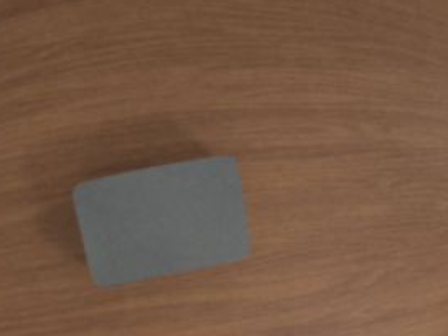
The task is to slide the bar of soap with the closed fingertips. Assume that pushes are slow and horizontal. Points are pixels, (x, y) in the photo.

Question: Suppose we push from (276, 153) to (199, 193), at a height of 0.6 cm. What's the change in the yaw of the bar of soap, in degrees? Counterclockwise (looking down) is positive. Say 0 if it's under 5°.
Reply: 0
